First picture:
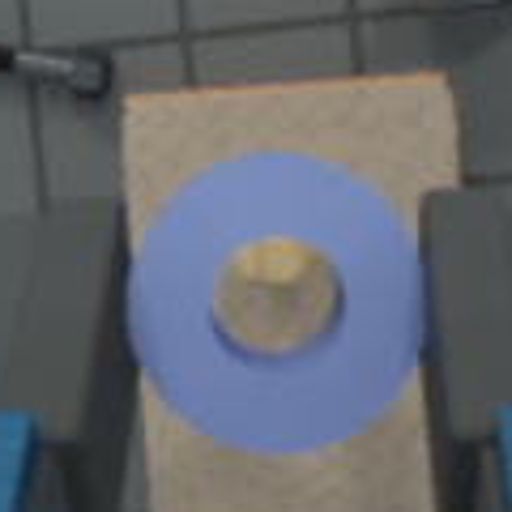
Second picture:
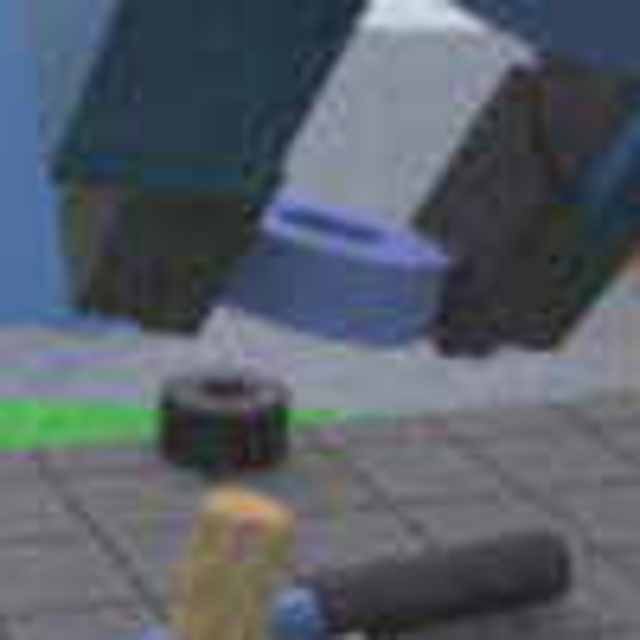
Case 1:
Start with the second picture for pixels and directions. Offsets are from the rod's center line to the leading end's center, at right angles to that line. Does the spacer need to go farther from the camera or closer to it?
Farther from the camera, by 1.7 mm.

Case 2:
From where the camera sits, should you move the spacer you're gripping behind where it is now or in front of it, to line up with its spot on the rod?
Behind

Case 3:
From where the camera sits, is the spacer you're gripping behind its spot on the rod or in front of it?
In front

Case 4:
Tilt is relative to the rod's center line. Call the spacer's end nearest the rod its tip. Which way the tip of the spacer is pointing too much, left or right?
It points too much to the left.

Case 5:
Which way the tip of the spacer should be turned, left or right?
It should be turned to the right.
